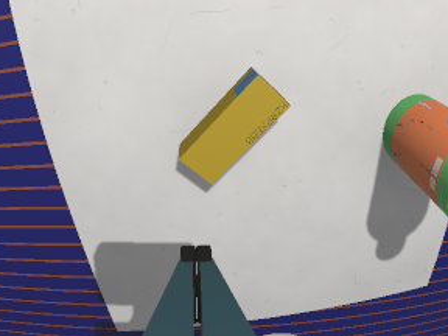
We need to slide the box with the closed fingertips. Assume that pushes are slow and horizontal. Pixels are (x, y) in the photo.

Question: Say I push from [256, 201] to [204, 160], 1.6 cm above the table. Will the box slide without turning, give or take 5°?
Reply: No.
